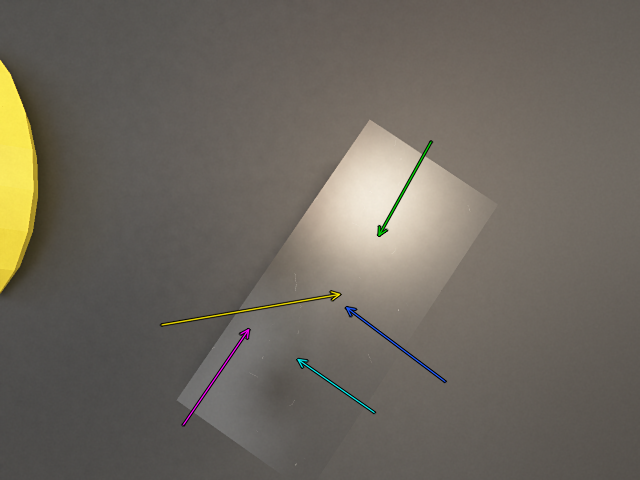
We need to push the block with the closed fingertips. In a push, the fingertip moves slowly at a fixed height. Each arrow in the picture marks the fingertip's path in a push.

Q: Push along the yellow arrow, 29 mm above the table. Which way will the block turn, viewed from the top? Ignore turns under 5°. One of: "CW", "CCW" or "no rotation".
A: CCW
